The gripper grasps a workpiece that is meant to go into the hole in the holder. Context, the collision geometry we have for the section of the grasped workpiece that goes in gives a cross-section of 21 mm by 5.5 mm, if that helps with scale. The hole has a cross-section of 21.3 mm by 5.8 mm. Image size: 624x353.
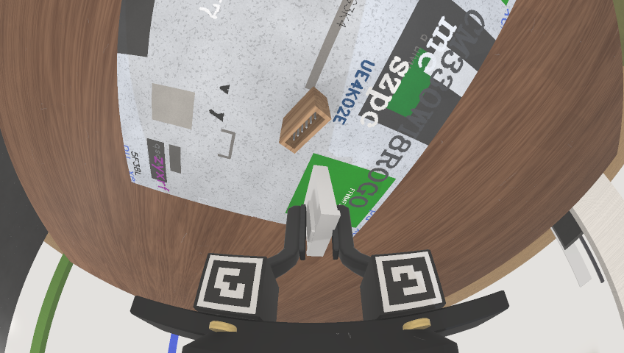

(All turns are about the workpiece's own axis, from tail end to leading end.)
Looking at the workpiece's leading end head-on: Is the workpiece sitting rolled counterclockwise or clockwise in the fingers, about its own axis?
Counterclockwise
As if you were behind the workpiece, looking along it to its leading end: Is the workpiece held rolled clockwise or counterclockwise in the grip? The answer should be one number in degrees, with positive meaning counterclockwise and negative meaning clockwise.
-13
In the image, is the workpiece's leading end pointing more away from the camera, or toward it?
Away
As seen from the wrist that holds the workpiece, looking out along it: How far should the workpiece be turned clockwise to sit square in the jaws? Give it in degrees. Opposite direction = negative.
-13
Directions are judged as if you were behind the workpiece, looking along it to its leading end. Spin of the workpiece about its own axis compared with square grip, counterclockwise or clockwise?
Clockwise
